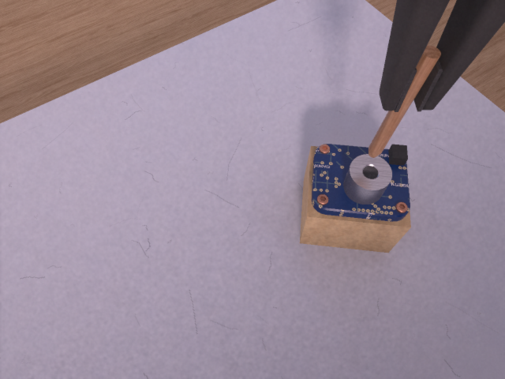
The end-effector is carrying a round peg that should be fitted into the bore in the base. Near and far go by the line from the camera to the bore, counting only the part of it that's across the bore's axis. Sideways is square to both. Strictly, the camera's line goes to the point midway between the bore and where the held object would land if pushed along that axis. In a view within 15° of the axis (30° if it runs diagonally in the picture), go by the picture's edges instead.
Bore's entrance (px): (370, 171)
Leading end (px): (372, 154)
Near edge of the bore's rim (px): (368, 177)
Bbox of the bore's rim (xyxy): [363, 165, 378, 178]
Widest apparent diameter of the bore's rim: 16 px
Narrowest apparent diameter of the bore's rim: 13 px
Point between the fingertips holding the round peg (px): (404, 102)
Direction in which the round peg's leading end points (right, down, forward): [-0.06, 0.49, 0.87]
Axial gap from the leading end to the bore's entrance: 0.0122 m
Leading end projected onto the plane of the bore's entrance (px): (366, 167)
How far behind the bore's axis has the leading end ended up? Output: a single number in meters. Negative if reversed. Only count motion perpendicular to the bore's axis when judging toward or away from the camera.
0.0016
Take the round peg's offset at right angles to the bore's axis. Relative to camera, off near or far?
Far
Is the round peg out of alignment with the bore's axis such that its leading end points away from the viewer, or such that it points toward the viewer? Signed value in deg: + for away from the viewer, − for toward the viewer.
-3
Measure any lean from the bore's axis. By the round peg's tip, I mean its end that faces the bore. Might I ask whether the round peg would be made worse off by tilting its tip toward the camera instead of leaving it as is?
Yes
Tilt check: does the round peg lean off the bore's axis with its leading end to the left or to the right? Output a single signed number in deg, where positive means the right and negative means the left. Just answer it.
-3
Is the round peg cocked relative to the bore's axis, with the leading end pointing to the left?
Yes
